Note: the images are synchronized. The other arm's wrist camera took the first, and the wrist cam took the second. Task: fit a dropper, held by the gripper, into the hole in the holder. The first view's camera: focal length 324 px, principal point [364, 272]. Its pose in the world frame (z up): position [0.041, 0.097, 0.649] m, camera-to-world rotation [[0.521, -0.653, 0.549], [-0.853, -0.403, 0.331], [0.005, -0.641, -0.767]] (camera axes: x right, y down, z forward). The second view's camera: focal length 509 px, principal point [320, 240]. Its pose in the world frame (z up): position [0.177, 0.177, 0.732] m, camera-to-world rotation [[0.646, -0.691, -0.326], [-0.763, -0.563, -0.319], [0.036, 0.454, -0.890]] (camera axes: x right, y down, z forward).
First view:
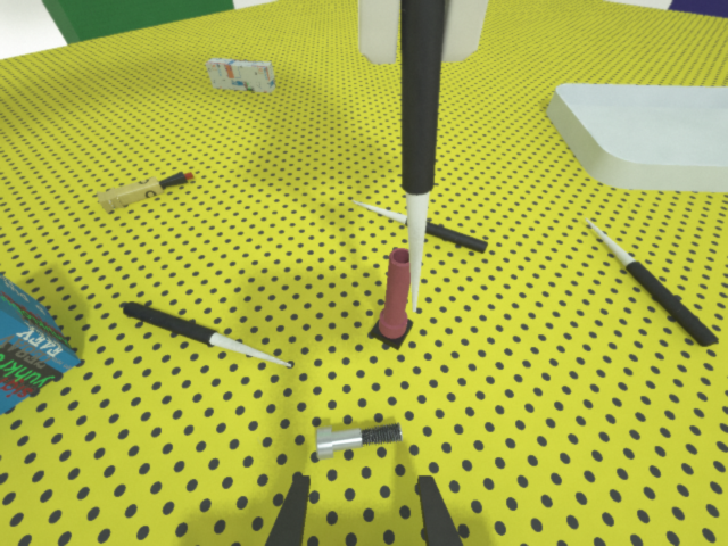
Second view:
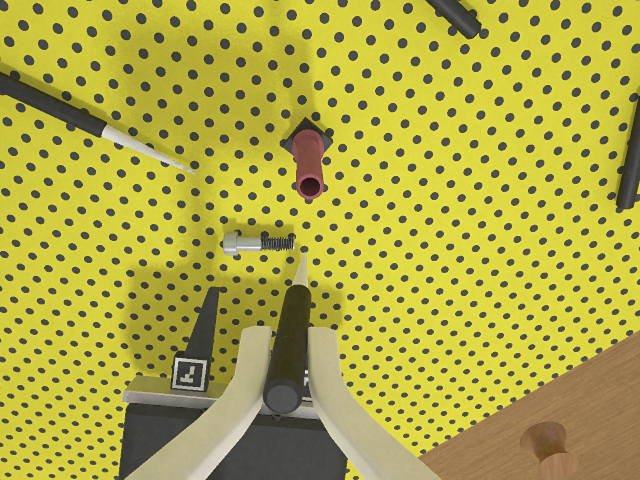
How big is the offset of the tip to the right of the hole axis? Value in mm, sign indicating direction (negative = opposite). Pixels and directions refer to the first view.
7.9

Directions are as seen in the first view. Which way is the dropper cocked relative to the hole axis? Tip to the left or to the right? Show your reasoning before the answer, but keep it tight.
Tip at [414, 310]
50 mm back along its center line: [418, 170]
If it were straight, that would be at [441, 190]
The difference has a component of 26.1 px to the left
At about 4.22 px/mm, that's 26.1 / 4.22 = 6.2 mm
Its rear end leans asin(6.2 / 50) = 7° that way, so its tip points to the right
Final answer: right

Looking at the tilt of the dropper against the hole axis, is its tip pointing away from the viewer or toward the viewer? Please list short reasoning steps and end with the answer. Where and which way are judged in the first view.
If it were straight, the dropper would be seen about 34° from end-on
It's seen about 44° from end-on
Its rear end leans 44 - 34 = 10° away from the viewer, so its tip points toward the viewer
Final answer: toward

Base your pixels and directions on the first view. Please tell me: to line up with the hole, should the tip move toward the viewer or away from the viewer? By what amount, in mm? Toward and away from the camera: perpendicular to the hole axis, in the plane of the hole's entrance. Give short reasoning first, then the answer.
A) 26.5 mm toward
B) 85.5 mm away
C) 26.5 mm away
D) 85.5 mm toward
The first view: tip at [414, 310], hole at [402, 256]
The second view: tip at [305, 253], hole at [310, 186]
Let g be the gap along the axis, d the offset away from the first view's camera, and s the offset to the right in the first view
s ≈ 7.9 mm
In the first view it looks -18.0 mm out along the axis: 0.69 g + 0.73 d - 0.03 s = -18.0
In the second view it looks 26.3 mm out along the axis: 0.36 g - 0.85 d + 0.38 s = 26.3
Solving: g = 2.2 mm, d = -26.5 mm
Final answer: C
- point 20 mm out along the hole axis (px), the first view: [407, 218]
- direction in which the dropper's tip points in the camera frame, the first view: [0.08, 0.77, 0.63]
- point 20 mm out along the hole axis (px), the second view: [311, 208]
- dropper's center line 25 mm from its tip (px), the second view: [301, 274]
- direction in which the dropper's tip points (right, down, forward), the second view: [0.02, -0.26, 0.96]
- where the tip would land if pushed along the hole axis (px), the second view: [305, 251]
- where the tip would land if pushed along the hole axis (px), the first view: [413, 313]
